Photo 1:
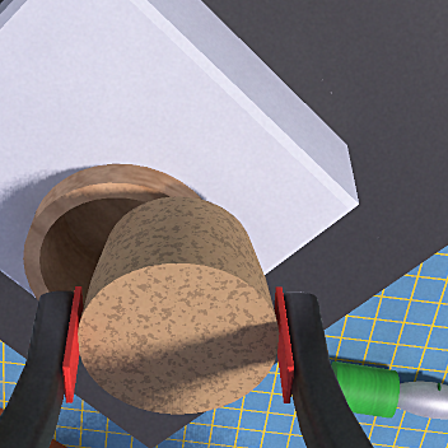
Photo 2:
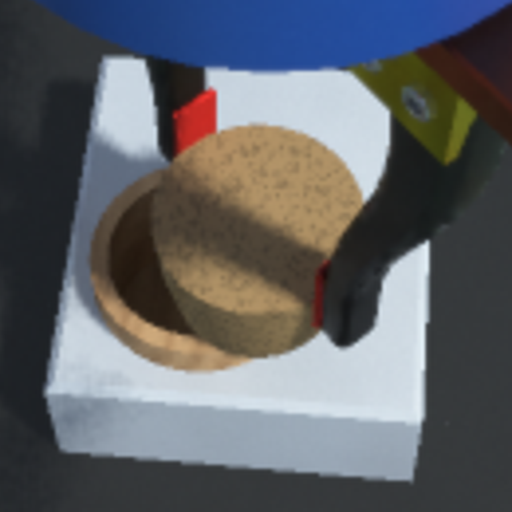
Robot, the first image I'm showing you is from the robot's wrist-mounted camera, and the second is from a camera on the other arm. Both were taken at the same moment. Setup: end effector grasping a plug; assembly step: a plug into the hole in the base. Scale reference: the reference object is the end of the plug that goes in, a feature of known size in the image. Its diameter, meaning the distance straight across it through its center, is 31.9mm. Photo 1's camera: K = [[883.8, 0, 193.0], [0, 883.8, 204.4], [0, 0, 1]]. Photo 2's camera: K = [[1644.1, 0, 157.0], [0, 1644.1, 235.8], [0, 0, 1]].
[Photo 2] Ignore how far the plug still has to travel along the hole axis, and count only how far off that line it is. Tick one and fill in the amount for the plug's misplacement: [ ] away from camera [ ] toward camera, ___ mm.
Toward camera, 6.8 mm
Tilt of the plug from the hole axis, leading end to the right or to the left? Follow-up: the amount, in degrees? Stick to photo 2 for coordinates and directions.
Left, 1°
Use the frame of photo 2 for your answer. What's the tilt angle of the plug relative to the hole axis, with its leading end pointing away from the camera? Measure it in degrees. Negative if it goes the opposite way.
4
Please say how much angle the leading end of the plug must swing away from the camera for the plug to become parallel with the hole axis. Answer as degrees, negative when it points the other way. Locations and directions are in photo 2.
-4
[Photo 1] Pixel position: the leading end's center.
(179, 258)
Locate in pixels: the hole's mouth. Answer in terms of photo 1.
(121, 268)
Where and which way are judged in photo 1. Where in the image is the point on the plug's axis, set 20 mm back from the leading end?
(178, 329)
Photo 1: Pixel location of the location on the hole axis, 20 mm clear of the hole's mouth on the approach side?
(108, 335)
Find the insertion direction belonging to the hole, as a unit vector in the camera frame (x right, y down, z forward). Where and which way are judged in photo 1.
[0.05, -0.53, 0.85]
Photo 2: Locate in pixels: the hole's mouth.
(199, 253)
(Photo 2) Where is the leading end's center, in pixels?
(257, 281)
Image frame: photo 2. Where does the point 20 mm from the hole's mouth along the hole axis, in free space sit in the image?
(194, 190)
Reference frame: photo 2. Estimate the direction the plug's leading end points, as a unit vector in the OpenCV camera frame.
[0.05, 0.46, 0.89]
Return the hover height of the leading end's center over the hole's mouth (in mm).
1.1 mm
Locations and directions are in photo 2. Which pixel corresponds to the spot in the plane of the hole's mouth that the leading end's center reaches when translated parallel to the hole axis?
(257, 285)
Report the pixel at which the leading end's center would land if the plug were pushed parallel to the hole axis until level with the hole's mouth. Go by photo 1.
(179, 255)
